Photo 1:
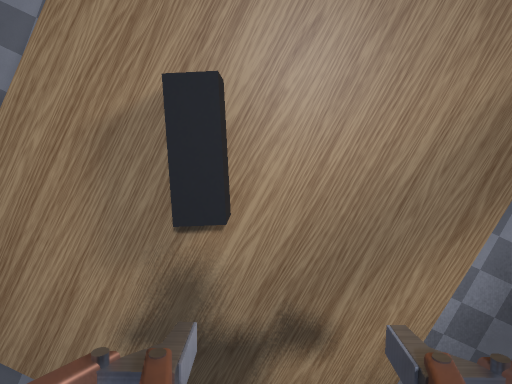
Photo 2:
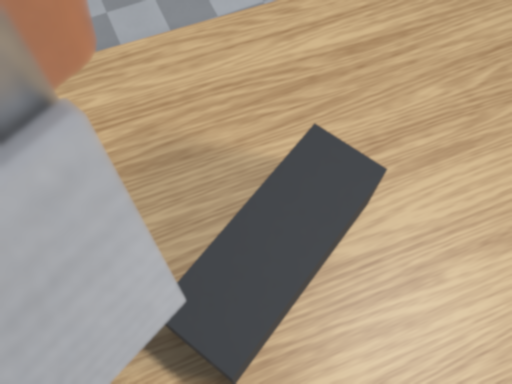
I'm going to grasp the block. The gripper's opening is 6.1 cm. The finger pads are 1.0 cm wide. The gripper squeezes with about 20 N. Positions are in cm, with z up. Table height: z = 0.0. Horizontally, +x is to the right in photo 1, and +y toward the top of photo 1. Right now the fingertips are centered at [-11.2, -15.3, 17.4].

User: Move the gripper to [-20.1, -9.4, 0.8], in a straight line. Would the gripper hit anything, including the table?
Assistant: Yes

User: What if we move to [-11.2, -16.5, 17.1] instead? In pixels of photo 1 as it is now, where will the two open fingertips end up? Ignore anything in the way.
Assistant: [199, 364] and [380, 367]

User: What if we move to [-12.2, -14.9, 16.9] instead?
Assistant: [169, 318] and [350, 321]

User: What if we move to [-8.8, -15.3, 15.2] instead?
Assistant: [269, 307] and [429, 309]
